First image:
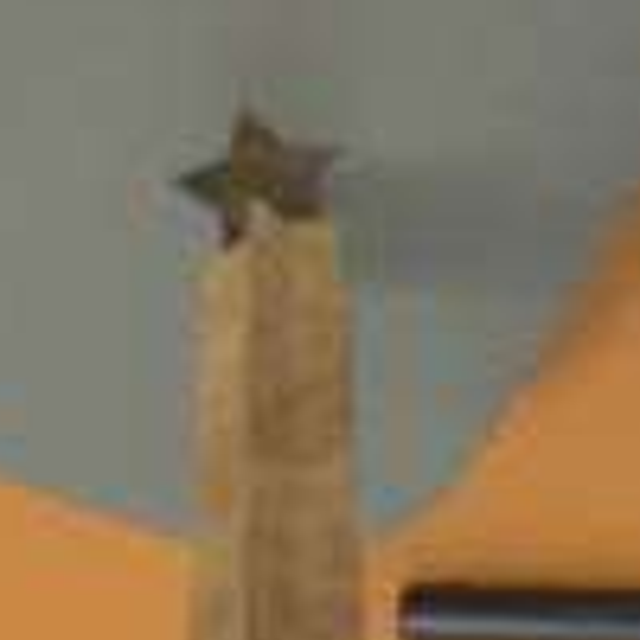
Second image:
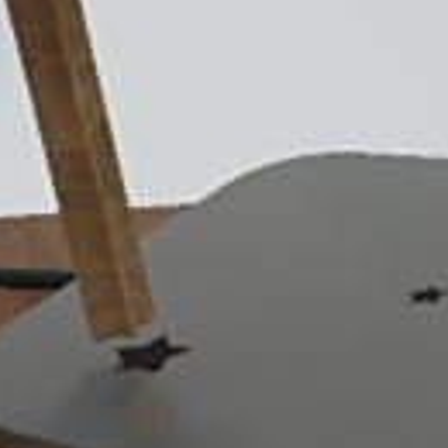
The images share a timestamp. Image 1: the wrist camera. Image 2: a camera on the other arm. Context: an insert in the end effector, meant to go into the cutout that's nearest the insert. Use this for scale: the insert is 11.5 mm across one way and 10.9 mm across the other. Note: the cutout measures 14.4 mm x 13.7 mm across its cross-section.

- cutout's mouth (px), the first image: [264, 189]
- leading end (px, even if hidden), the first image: [281, 256]
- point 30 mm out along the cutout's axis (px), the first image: [263, 388]
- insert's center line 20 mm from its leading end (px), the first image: [282, 391]
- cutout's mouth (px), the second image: [147, 355]
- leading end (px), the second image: [120, 328]
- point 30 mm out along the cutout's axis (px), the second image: [107, 189]
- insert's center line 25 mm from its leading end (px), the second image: [86, 189]
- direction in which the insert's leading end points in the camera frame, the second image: [0.27, 0.87, 0.41]
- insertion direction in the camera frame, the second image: [0.27, 0.87, 0.41]
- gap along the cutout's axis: 5.9 mm
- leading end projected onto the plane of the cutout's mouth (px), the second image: [128, 359]
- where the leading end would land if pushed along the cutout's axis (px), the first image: [281, 221]
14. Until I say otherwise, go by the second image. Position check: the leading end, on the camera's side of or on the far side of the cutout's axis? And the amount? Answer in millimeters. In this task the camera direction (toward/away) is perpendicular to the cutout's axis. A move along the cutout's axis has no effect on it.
0.1 mm to the camera's side
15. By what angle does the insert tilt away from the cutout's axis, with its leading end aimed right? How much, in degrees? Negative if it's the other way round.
0.0
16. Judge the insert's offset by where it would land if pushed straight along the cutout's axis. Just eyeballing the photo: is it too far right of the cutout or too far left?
It's too far left.
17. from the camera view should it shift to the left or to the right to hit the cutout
to the right
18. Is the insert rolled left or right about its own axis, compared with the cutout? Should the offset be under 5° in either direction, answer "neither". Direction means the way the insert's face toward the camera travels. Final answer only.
right
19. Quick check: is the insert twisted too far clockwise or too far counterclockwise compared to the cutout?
counterclockwise
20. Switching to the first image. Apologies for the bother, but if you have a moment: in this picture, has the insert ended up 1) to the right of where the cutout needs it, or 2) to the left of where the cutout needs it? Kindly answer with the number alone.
1
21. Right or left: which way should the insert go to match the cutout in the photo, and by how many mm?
Left, 1.3 mm
